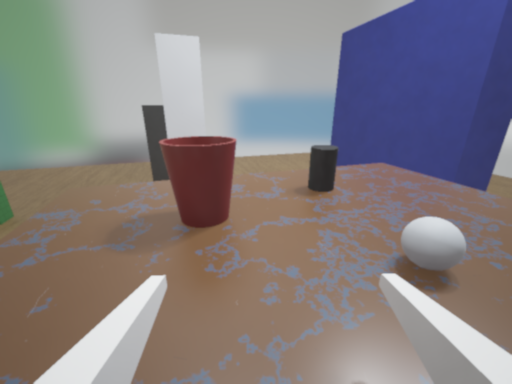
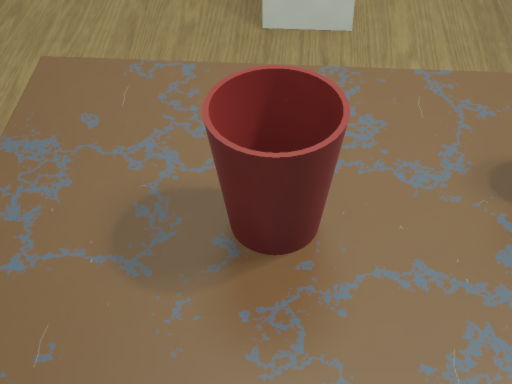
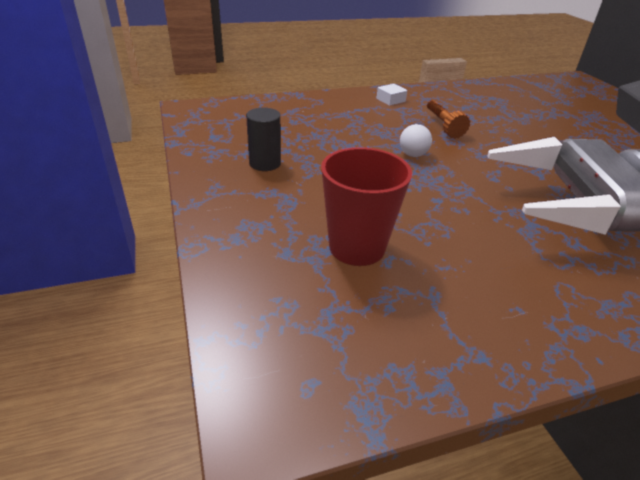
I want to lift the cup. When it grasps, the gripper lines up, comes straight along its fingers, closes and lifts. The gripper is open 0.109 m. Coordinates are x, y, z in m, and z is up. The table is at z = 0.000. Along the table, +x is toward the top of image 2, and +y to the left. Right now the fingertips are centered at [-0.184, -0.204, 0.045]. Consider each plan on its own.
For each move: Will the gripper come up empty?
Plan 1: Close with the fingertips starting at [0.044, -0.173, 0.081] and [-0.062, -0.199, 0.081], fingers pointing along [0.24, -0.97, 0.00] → No.
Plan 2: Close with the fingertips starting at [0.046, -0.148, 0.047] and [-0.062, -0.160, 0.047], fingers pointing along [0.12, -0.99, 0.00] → Yes.
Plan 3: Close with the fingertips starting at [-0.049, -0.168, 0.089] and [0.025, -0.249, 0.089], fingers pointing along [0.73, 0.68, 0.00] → No.
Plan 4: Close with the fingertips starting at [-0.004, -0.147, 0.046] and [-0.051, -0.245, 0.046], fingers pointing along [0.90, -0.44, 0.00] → Yes.
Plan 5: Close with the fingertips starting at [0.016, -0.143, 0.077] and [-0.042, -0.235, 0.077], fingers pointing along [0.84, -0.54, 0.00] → No.
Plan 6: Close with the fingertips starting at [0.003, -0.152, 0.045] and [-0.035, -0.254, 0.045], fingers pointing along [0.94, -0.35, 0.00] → No.
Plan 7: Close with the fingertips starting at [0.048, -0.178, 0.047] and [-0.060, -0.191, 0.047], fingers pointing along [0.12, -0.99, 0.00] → No.
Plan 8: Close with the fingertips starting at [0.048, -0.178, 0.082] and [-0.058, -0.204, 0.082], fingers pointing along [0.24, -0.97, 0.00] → No.
